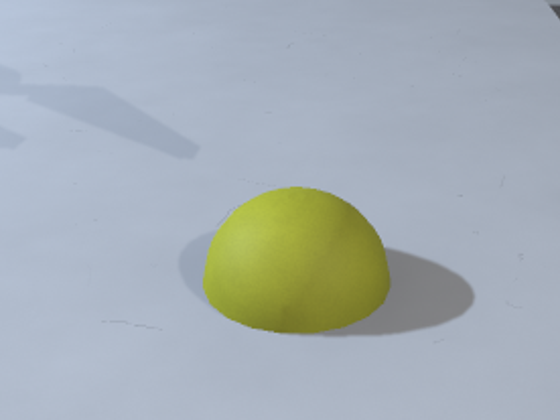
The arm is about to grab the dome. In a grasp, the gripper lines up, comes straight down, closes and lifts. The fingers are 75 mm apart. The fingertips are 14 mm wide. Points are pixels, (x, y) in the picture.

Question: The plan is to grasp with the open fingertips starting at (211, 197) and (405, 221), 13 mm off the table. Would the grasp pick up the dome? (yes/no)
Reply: no
